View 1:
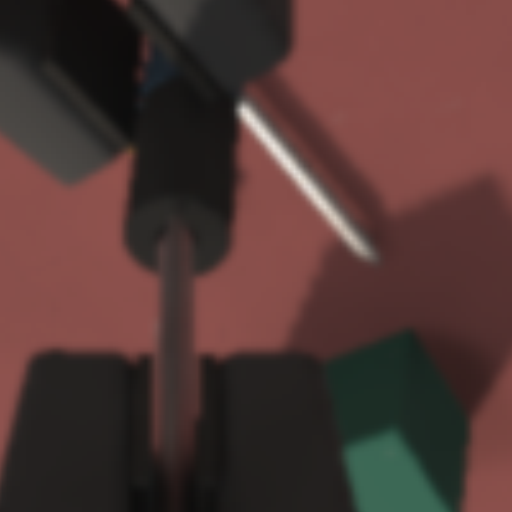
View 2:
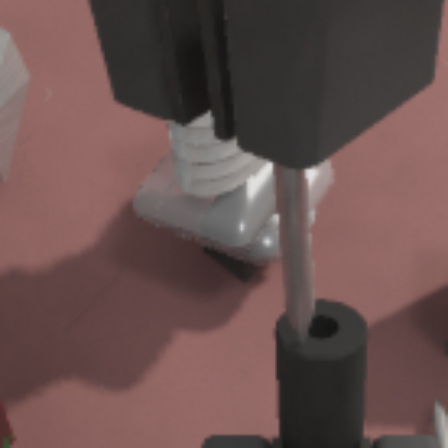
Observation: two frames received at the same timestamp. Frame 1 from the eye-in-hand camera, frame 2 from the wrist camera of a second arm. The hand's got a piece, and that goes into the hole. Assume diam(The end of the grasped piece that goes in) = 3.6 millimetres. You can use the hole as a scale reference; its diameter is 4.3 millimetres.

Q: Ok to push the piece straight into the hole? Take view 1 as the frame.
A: No. Tilt the piece's tail end 3 degrees left, pivoting on its tip. Shift the piece 4 mm farther from the camera. Then slide it straight in.
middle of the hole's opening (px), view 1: [177, 240]
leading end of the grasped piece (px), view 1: [177, 212]
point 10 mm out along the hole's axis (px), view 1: [170, 306]
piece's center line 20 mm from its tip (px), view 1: [175, 350]
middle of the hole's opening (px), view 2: [321, 327]
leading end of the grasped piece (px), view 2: [302, 342]
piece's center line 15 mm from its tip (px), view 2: [294, 235]
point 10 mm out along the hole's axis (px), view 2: [321, 259]
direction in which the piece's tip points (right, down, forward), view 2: [0.04, 0.68, 0.74]
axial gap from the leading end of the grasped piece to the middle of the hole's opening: 0 mm
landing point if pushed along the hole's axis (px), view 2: [302, 343]
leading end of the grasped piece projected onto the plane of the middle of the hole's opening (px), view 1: [177, 211]
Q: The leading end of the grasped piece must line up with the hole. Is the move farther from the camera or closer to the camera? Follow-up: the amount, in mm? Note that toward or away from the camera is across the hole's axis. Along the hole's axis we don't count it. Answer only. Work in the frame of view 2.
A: 3 mm farther
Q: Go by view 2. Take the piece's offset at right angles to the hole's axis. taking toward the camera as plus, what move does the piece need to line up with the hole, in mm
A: -3 mm
